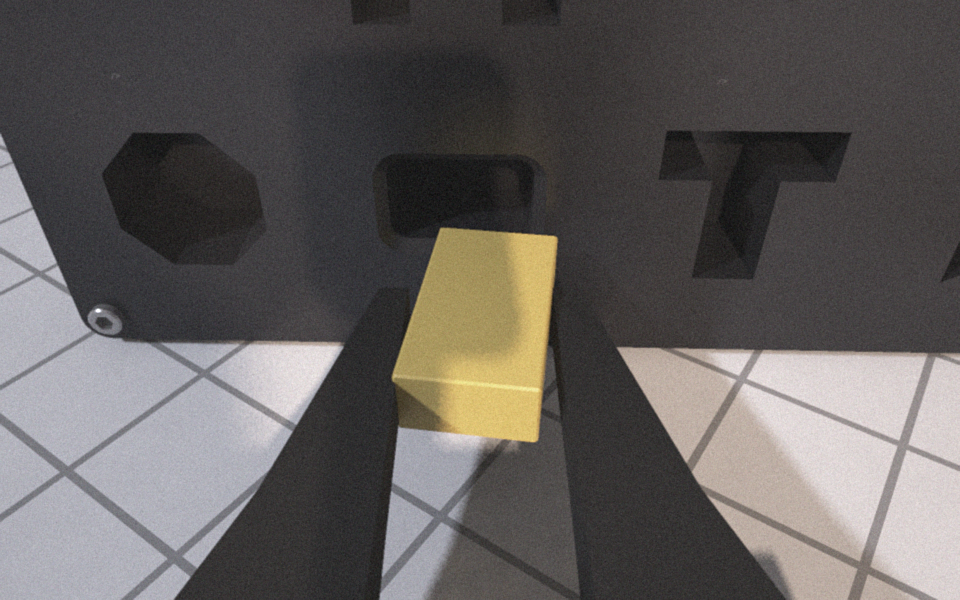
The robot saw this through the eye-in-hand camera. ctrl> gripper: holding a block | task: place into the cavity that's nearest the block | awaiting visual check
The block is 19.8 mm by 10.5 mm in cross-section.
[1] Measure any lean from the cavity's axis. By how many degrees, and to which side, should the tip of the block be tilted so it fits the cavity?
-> 6° to the left

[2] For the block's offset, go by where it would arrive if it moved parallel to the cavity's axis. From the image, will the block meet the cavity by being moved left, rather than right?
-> Yes

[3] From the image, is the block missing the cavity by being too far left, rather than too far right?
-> No

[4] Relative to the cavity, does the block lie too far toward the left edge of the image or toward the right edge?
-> It lies too far toward the right edge.

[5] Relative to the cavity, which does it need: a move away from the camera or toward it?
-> toward
